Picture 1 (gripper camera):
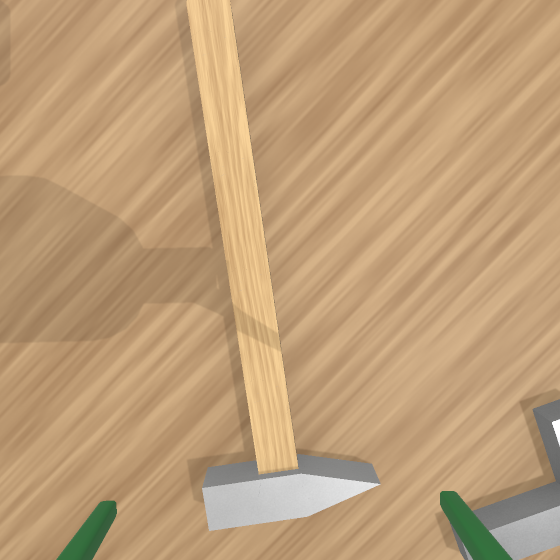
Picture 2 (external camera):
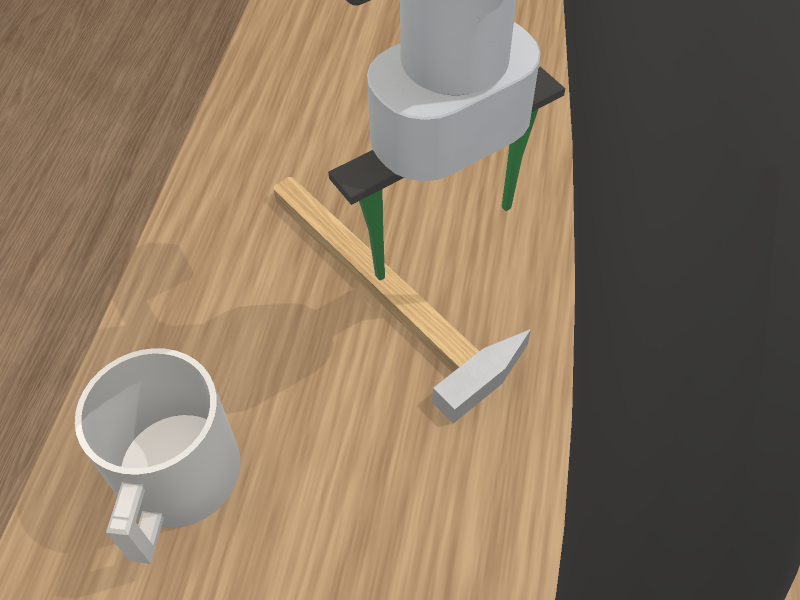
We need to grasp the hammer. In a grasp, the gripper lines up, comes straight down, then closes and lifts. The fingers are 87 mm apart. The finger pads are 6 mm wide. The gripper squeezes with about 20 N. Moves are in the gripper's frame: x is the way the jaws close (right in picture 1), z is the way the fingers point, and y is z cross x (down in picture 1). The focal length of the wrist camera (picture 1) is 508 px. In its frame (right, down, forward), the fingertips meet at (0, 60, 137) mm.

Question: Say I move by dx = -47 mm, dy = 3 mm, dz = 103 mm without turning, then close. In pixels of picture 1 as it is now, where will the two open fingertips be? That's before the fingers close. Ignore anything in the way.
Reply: (83, 398) and (268, 393)

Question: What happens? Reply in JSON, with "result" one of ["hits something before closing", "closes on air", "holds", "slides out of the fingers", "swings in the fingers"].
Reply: {"result": "hits something before closing"}

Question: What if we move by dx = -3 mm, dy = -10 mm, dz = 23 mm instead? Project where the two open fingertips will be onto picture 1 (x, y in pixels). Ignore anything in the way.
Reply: (127, 438) and (406, 431)

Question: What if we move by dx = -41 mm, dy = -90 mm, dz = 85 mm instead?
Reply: (69, 195) and (277, 190)

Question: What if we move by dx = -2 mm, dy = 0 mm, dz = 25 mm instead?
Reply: (133, 466) and (407, 458)
